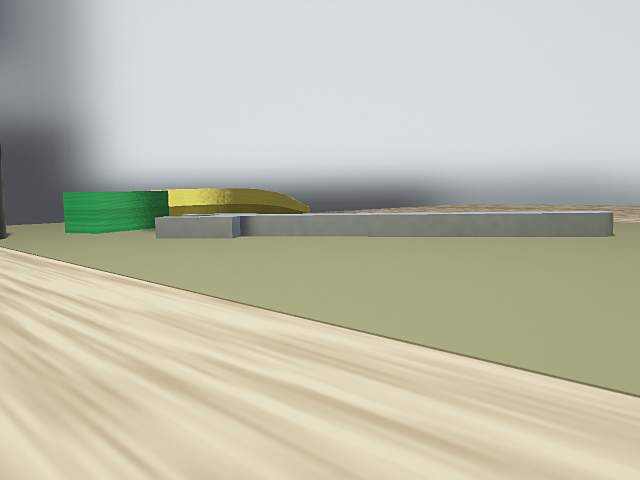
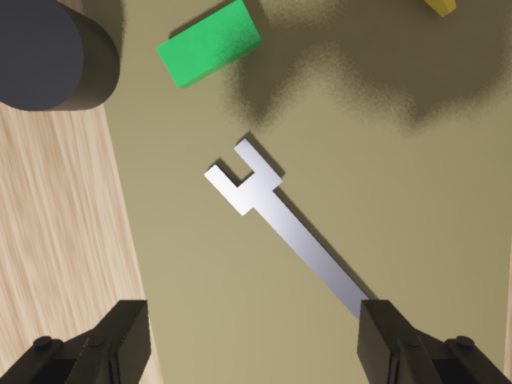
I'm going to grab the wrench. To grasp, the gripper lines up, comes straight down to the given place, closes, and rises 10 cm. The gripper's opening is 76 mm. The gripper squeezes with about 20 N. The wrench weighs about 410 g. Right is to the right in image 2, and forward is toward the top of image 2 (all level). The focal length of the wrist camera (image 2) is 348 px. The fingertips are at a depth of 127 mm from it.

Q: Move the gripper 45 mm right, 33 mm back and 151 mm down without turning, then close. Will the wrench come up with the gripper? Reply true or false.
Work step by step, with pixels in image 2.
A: Open fingertips: [263, 248] and [357, 248]
Their height above the table: 6 mm
Way in: clear.
The fingers overlap it by 5 mm from their tips.
Width at the pads: 43 mm
Once gripped, the pads press on it head-on.
Weight: about 410 g
Center of mass: [309, 249], 1 mm horizontally from the middle of where it's gripped
The pads can hold that.
Answer: true

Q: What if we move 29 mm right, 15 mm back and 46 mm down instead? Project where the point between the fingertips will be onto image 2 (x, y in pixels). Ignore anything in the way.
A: [312, 296]

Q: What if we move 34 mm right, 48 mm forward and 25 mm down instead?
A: [338, 182]

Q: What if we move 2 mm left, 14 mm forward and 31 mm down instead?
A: [249, 255]

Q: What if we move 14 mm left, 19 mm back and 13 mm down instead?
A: [220, 347]

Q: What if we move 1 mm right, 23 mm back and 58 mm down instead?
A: [256, 297]

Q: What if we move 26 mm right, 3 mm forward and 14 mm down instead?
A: [318, 298]

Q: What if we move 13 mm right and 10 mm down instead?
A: [288, 311]
